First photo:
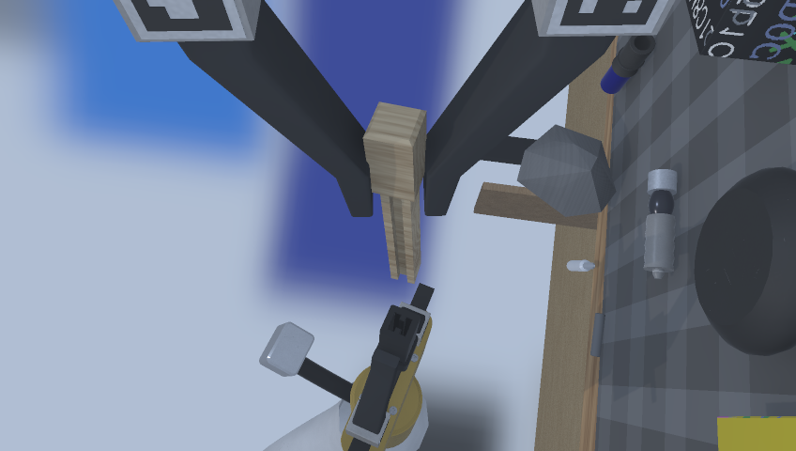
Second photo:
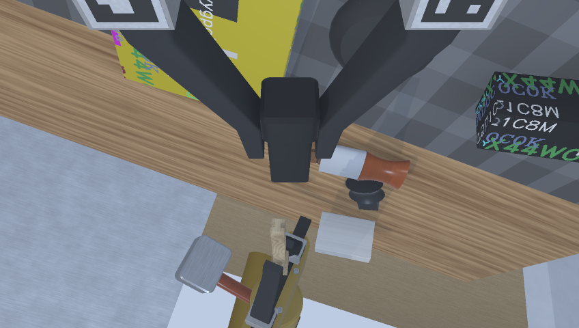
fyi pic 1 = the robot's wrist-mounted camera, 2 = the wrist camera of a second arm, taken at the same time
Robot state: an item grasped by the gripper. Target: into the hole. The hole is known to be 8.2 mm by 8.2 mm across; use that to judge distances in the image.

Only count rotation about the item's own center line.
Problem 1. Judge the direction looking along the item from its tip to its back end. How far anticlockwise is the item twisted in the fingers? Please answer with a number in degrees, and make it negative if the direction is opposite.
+18
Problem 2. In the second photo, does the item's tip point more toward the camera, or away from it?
toward
